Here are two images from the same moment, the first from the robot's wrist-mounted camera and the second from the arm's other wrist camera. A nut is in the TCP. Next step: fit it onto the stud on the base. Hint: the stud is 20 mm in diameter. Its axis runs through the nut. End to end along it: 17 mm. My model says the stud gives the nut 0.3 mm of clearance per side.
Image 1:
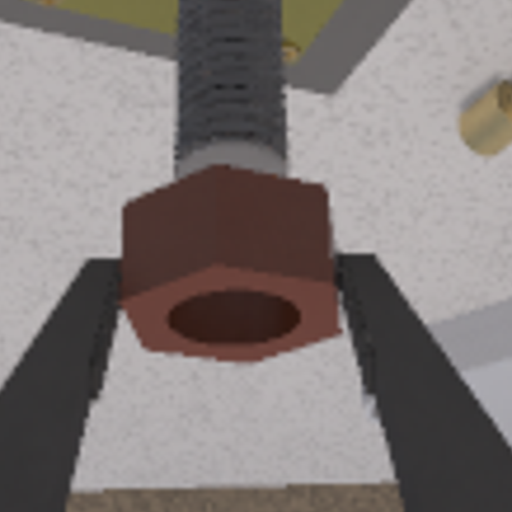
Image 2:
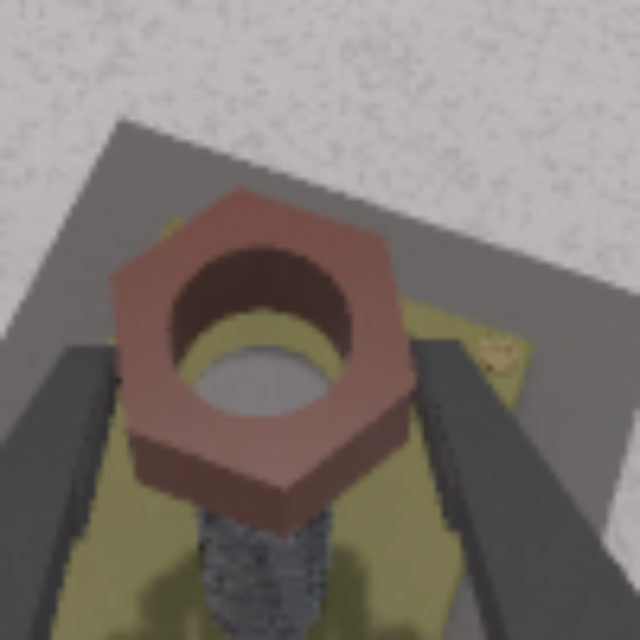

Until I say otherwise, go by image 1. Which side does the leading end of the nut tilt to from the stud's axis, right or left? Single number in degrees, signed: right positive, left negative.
0
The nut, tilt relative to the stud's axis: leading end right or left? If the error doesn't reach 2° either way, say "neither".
neither
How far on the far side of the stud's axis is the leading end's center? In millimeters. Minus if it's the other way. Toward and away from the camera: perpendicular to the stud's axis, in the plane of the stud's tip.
-0.3
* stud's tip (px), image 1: (231, 176)
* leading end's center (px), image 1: (232, 220)
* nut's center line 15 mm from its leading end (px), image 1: (234, 306)
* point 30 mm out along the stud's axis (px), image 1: (234, 348)
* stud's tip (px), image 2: (262, 414)
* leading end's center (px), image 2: (262, 389)
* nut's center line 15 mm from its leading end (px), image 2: (260, 336)
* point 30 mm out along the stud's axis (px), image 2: (260, 308)
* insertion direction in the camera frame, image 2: [-0.02, 0.57, 0.82]
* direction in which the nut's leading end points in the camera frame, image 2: [-0.01, 0.57, 0.82]
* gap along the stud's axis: 8.4 mm
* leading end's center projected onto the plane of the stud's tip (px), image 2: (262, 416)
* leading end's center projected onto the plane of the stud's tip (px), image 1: (232, 176)
